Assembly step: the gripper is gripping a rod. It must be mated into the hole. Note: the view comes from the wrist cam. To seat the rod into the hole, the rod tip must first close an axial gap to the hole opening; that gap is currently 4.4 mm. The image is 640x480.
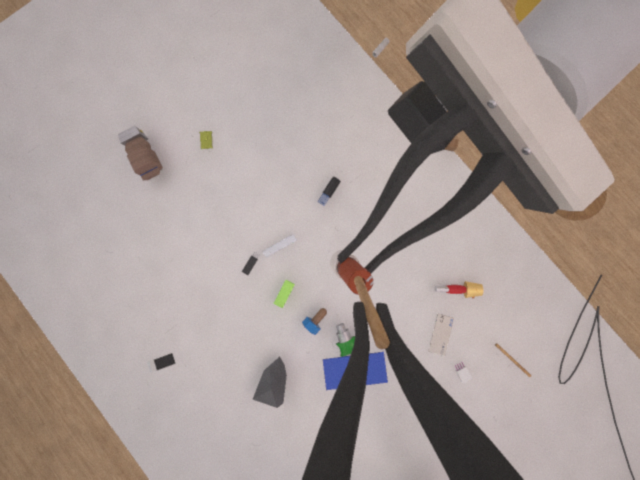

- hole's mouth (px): [361, 282]
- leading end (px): [358, 280]
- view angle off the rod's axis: 20°
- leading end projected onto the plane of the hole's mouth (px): [356, 277]
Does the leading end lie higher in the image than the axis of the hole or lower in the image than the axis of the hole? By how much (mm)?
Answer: higher, 3.1 mm
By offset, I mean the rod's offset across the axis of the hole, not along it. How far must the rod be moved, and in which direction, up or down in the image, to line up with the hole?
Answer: 3.1 mm down
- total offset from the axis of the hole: 4.4 mm
